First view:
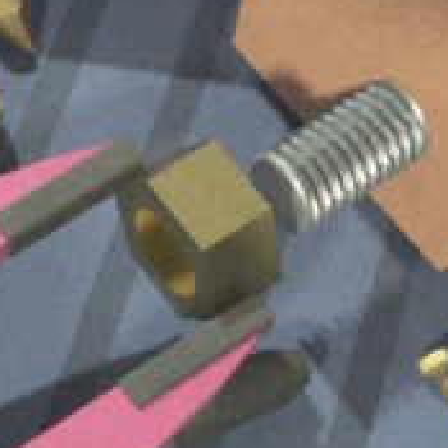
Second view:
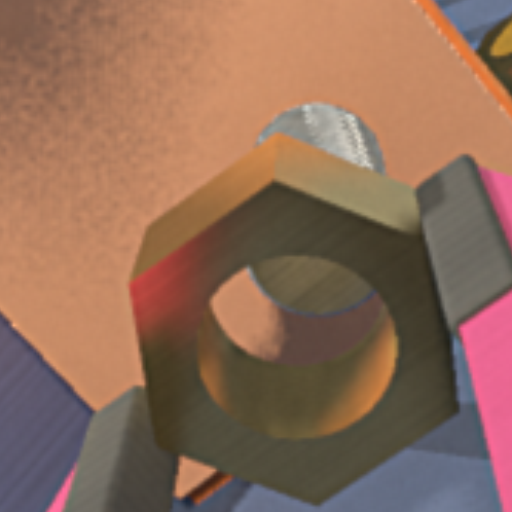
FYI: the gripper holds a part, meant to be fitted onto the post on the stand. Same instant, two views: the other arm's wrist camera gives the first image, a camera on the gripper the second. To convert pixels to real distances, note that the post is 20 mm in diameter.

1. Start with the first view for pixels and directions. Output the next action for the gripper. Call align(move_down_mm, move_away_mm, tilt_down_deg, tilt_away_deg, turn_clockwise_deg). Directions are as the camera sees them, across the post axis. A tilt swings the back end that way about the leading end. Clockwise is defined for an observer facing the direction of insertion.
align(2.6, 0.4, 0, -1, 0)
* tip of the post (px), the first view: [277, 196]
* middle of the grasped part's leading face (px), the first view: [229, 212]
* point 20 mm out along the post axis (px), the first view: [202, 244]
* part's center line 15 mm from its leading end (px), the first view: [172, 248]
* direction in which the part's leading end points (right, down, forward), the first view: [0.82, -0.54, 0.20]
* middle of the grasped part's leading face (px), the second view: [297, 284]
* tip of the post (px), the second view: [319, 245]
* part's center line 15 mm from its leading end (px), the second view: [296, 340]
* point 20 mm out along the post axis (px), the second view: [321, 310]
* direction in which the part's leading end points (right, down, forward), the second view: [-0.02, -0.26, 0.96]
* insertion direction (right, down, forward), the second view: [-0.02, -0.25, 0.97]
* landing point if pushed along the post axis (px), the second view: [297, 249]
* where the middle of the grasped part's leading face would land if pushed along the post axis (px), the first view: [271, 185]
